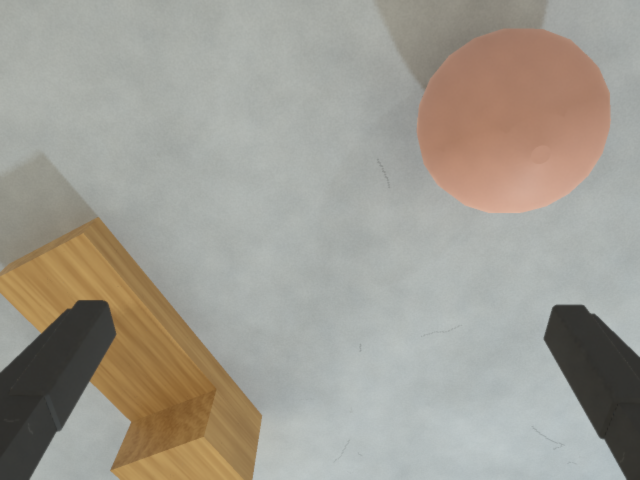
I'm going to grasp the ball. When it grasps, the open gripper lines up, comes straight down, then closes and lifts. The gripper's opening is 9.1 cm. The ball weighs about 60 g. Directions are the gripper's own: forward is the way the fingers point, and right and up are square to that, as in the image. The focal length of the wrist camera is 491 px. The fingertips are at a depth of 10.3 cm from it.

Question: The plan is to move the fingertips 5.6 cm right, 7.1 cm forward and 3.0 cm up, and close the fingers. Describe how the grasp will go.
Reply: It's held firmly, and lifts cleanly.

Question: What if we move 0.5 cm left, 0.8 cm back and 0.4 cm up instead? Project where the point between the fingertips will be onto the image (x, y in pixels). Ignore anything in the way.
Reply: [301, 327]

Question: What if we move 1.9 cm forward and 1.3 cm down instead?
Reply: [328, 314]

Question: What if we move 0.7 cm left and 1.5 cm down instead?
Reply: [296, 372]

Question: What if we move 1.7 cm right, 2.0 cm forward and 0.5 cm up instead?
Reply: [398, 250]

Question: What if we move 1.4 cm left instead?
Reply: [263, 319]

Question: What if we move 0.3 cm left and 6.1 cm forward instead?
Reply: [318, 198]

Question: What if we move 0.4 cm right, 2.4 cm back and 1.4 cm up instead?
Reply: [353, 347]

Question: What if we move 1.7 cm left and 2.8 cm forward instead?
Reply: [261, 252]
